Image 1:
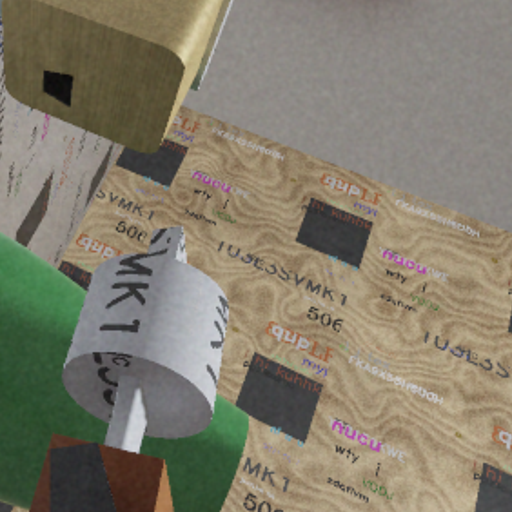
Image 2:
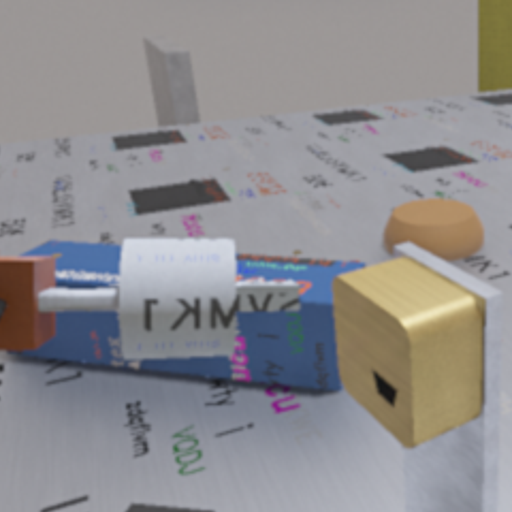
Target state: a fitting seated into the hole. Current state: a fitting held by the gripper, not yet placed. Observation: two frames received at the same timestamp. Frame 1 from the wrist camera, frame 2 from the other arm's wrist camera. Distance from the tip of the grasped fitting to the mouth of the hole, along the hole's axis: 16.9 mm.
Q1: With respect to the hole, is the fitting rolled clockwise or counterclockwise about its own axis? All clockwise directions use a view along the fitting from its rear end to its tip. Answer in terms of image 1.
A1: Counterclockwise

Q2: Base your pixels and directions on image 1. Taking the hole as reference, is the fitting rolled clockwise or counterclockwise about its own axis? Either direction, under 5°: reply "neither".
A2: Counterclockwise

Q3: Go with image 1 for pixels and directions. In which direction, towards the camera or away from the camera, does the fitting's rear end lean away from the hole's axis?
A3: Towards

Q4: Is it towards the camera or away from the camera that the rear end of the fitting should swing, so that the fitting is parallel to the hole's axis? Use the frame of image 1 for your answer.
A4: Away

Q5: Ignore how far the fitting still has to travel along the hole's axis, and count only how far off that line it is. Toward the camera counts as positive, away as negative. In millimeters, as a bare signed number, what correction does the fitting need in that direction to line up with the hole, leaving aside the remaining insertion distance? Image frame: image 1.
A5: -1.6

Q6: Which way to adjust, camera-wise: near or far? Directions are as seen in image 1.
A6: Far.

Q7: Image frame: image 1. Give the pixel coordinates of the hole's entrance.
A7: (57, 86)

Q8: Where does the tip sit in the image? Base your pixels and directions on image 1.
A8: (170, 243)

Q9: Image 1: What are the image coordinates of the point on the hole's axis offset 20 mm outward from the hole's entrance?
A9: (1, 183)

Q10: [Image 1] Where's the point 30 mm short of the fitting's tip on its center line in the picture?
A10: (128, 422)

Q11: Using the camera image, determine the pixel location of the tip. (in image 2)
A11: (296, 295)

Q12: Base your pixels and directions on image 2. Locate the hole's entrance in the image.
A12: (384, 389)

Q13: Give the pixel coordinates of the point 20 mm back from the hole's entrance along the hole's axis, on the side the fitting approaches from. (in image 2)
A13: (291, 427)

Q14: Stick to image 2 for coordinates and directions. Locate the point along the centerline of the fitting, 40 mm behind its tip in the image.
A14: (25, 300)

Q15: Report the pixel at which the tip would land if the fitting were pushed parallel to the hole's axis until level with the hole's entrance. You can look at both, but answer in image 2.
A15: (382, 270)

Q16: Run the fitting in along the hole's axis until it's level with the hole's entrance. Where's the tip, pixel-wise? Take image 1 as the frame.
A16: (211, 153)

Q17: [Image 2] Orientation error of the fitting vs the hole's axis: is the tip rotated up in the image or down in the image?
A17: Down

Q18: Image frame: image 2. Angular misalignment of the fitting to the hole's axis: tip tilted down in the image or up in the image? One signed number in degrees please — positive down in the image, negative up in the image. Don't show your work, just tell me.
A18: +16
